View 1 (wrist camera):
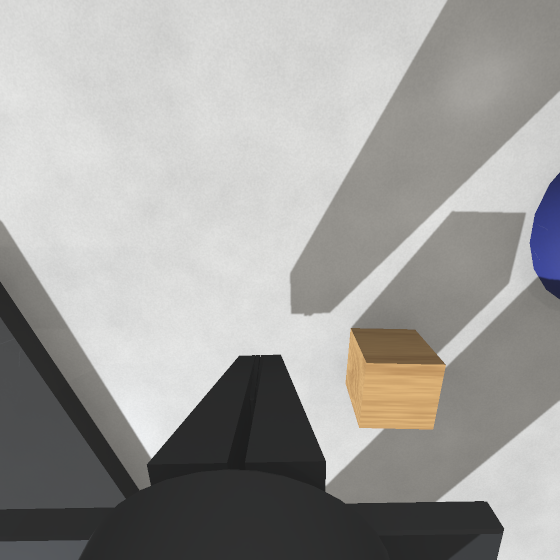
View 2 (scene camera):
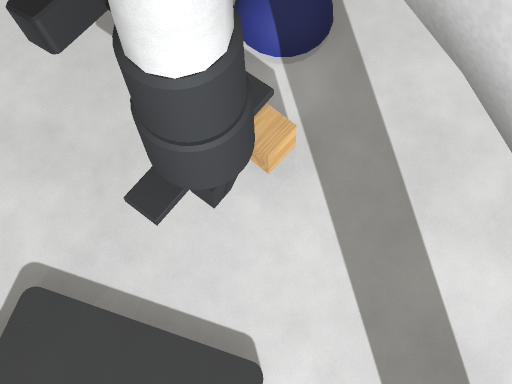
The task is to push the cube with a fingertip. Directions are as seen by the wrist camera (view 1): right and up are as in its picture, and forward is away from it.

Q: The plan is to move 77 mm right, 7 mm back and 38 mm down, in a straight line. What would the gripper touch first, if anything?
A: The cube
